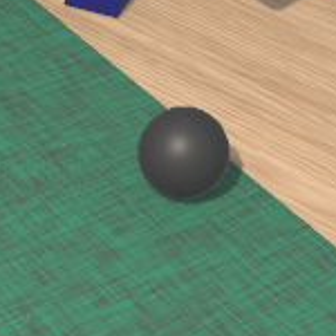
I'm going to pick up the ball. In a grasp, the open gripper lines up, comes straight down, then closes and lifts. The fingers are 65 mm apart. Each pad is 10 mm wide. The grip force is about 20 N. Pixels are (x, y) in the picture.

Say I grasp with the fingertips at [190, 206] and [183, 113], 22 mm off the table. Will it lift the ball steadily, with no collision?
Yes.
